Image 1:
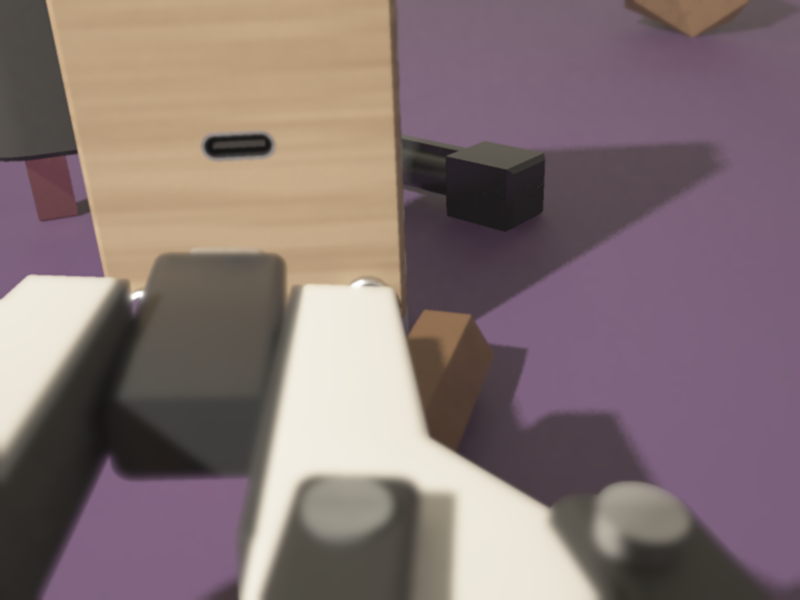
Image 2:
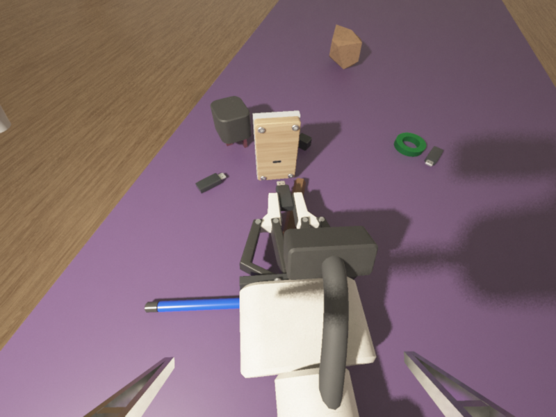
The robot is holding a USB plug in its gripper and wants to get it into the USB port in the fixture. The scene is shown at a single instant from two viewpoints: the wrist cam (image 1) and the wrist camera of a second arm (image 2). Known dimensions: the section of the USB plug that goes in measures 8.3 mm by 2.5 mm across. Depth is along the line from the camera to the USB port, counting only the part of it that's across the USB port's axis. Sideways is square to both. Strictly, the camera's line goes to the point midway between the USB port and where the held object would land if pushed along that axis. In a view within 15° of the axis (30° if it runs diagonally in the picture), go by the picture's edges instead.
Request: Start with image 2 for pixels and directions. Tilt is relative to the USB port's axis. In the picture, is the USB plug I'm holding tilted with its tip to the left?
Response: Yes
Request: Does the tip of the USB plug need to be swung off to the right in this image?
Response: Yes.
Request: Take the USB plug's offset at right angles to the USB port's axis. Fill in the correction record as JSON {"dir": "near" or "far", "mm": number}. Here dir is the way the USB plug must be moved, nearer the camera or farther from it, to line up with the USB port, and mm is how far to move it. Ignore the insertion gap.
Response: {"dir": "near", "mm": 5.9}
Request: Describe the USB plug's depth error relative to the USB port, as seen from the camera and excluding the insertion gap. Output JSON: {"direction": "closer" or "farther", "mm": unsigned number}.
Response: {"direction": "farther", "mm": 5.9}
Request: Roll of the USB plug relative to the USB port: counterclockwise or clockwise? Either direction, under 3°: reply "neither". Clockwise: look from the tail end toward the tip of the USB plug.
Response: Clockwise
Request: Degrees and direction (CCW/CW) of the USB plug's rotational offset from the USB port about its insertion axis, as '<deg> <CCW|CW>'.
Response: 5 CW
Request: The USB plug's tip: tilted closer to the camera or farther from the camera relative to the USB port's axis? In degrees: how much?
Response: 1° closer
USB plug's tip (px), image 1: (227, 257)
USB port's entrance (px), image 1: (238, 146)
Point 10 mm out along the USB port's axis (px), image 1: (227, 170)
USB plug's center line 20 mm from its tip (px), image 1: (209, 351)
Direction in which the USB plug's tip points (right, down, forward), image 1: [-0.10, -0.45, 0.88]
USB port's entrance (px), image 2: (277, 161)
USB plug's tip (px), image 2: (280, 181)
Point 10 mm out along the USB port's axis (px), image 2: (278, 168)
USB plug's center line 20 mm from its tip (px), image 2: (284, 197)
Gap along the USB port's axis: 22.2 mm
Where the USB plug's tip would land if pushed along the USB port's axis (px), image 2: (277, 165)
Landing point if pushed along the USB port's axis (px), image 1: (250, 188)
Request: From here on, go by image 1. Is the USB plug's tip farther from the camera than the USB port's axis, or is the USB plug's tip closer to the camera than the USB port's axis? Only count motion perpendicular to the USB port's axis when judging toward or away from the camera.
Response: Farther
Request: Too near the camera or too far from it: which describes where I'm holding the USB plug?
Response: Too far from it.
